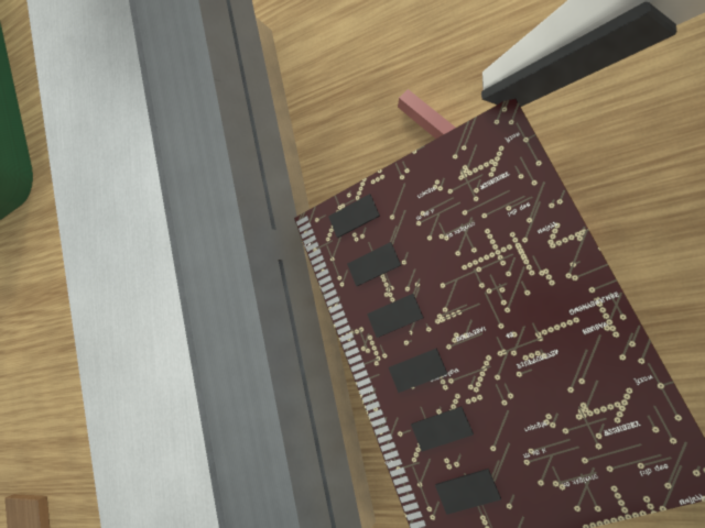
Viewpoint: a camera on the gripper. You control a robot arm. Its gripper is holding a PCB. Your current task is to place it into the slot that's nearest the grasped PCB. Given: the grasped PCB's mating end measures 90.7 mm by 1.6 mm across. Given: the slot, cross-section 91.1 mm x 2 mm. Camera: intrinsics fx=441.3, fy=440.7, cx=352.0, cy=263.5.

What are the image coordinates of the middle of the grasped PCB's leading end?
(353, 375)
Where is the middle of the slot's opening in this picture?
(314, 430)
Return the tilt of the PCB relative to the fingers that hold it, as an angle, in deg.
38.7
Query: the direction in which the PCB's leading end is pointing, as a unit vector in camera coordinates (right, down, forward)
[-0.85, 0.42, 0.30]
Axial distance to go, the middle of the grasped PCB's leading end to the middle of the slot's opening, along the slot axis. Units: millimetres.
13 mm
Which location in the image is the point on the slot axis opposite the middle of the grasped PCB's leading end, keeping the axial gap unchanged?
(359, 425)
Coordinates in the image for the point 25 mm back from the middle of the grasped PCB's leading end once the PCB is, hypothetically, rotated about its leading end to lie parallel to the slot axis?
(449, 359)
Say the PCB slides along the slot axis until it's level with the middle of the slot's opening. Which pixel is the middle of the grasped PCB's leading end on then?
(309, 382)
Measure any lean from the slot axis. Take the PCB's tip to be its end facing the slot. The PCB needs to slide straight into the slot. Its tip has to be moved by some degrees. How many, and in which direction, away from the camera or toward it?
2.2 degrees, away from the camera.
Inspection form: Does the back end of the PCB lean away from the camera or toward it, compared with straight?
The back end leans 2.2° away from the camera.
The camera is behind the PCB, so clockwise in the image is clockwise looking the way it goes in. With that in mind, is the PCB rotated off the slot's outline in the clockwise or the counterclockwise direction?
It's rotated off in the clockwise direction.
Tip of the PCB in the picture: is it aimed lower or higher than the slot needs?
lower
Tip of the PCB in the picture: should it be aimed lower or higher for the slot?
higher
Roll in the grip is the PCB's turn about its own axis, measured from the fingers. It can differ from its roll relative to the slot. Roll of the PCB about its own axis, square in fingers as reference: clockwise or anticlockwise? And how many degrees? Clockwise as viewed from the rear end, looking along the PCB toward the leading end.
1.2° clockwise
